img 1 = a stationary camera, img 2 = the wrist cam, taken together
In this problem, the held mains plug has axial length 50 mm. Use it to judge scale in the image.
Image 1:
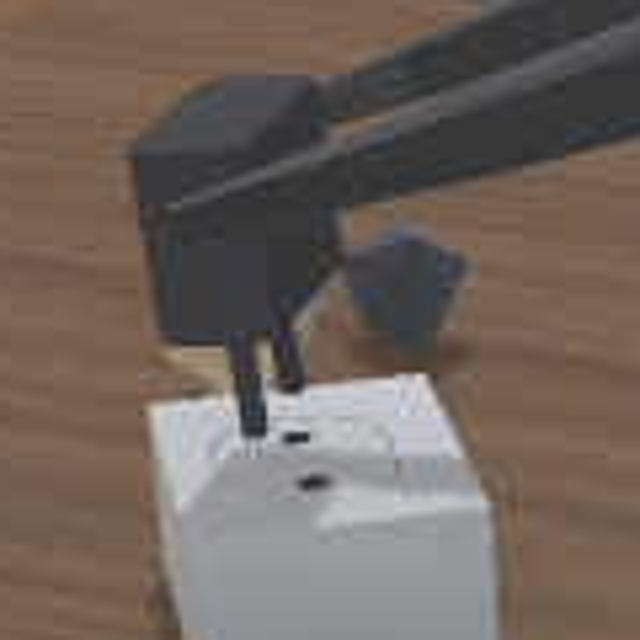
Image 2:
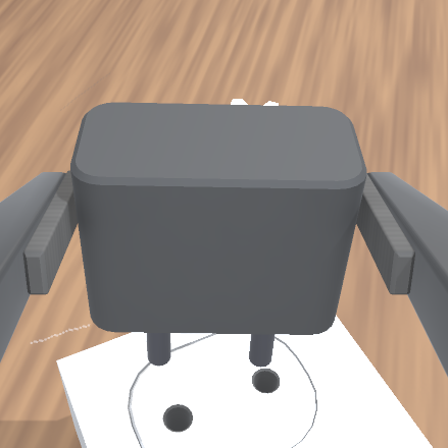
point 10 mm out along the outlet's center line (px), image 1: (300, 402)
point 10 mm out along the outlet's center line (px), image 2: (224, 371)
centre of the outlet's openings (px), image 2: (222, 398)
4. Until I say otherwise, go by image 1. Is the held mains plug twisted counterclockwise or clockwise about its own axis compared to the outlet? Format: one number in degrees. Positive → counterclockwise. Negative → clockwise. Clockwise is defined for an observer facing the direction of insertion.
-25.1
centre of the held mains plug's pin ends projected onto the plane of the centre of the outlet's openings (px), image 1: (279, 465)
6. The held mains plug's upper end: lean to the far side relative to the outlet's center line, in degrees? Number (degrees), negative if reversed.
2.4
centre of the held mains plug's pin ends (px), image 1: (275, 413)
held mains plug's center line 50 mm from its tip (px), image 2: (218, 139)
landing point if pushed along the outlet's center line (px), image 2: (209, 383)
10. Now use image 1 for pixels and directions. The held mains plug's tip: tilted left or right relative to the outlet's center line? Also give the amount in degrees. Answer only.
right, 4.4 degrees
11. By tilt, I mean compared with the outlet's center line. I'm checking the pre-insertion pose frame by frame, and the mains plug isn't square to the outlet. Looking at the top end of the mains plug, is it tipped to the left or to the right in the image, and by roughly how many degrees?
To the left, about 4.4°
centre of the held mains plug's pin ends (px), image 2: (209, 358)
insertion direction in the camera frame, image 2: [-0.01, 0.71, 0.71]
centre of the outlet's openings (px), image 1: (304, 459)
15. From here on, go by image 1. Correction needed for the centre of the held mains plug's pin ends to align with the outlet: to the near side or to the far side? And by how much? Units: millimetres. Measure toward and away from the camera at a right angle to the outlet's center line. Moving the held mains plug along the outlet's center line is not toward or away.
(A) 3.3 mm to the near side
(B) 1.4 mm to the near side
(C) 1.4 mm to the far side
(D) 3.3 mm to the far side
C
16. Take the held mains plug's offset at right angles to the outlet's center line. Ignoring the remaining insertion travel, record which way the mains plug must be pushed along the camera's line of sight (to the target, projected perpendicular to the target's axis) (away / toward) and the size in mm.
Away, 1.4 mm
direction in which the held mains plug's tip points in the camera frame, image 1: [0.08, 0.91, 0.42]
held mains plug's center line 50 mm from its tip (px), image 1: (222, 111)
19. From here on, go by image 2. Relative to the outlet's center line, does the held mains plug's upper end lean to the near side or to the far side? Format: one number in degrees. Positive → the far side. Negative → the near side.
5.0
